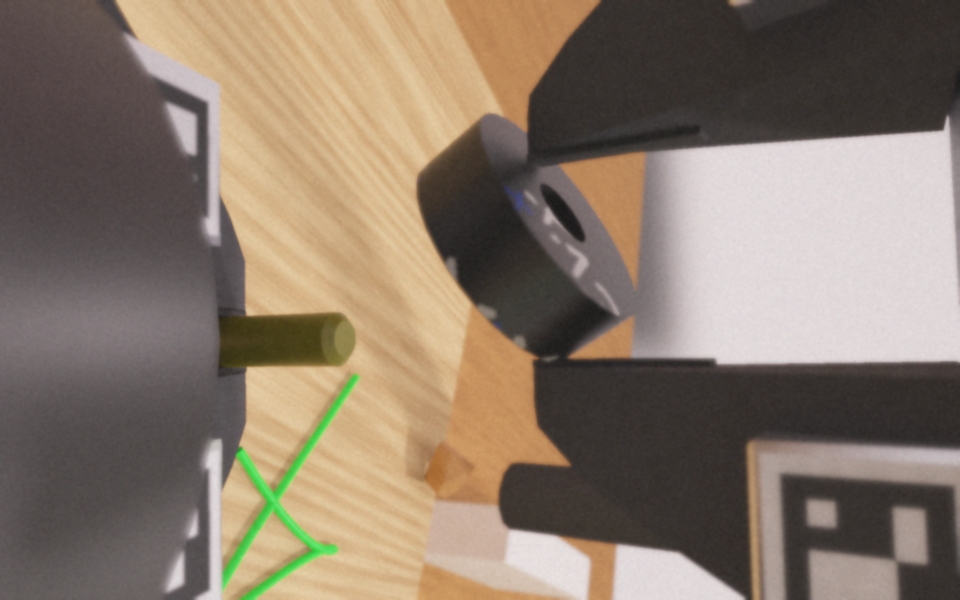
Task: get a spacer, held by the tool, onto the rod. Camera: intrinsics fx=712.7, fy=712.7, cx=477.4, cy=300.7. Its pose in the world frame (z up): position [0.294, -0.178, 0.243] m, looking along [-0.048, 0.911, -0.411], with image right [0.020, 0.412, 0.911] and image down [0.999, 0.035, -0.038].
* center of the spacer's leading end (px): (498, 260)
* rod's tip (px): (345, 339)
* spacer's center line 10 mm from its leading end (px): (558, 216)
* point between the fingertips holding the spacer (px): (536, 260)
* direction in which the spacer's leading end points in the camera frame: [-0.74, 0.54, 0.40]
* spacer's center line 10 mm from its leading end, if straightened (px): (572, 255)
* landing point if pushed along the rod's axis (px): (381, 268)
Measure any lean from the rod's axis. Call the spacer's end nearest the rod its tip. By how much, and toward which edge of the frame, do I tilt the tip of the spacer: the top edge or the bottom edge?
30.4° toward the top edge
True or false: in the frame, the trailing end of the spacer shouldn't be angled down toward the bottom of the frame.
False
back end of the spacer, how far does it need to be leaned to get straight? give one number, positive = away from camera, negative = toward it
+3.5°
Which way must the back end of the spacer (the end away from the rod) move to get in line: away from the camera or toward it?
Away from the camera
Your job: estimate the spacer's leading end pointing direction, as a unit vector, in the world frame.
[0.50, 0.08, -0.86]
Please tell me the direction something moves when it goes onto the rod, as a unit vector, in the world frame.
[0.00, 0.00, -1.00]
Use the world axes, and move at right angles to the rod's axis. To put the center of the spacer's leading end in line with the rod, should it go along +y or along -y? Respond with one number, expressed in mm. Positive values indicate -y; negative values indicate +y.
9.0
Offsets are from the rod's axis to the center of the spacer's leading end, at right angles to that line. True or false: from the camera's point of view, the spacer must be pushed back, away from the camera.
False
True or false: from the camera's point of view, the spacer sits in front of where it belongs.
False
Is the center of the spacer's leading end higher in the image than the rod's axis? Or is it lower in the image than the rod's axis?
higher
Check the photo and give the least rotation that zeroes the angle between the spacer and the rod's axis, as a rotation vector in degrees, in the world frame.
[-5, 30, 0]
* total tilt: 30.5°
